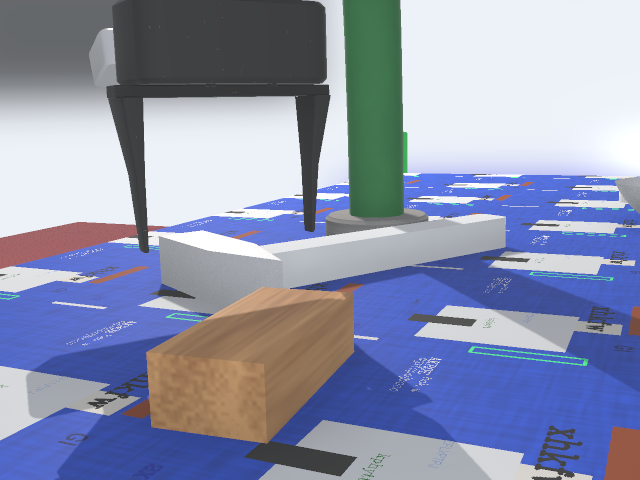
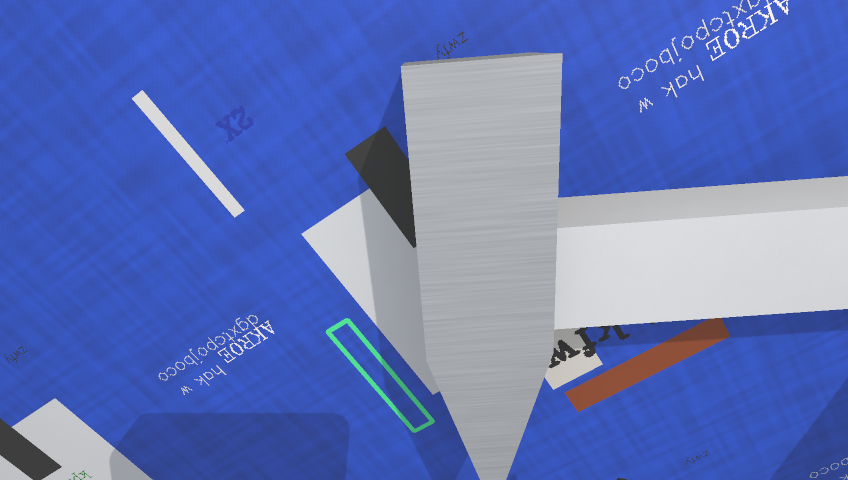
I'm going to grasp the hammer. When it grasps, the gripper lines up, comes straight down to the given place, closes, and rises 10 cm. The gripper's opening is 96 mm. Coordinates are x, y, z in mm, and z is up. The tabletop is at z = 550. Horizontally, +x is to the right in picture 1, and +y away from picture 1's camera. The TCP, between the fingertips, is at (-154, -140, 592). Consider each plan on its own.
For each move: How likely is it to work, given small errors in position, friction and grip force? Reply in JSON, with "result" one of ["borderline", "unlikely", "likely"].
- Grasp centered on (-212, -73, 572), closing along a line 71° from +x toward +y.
{"result": "unlikely"}
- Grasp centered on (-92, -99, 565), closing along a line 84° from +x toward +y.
{"result": "unlikely"}
